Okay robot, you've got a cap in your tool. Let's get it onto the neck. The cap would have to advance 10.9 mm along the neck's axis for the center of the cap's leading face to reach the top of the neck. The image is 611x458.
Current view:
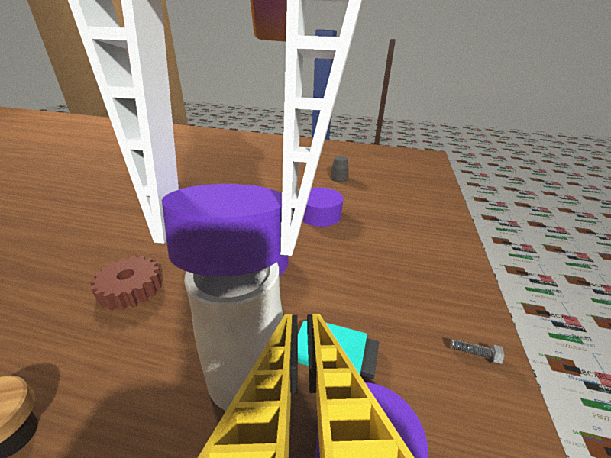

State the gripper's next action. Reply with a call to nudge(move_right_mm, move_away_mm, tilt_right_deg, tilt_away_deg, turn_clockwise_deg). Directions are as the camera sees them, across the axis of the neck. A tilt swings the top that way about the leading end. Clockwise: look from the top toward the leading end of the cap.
nudge(0.2, 0.0, -5, -11, 0)
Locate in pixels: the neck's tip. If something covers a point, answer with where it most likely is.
[232, 270]
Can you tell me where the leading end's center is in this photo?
[229, 248]
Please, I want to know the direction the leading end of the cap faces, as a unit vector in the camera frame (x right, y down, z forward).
[-0.06, 0.93, 0.37]
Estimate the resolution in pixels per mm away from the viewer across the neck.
1.6
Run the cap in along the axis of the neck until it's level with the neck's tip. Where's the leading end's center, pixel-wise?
[232, 270]
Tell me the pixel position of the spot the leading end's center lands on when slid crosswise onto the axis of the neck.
[229, 248]
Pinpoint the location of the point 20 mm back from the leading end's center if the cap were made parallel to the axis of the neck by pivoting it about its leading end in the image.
[222, 203]
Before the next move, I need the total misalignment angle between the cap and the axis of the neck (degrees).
12°
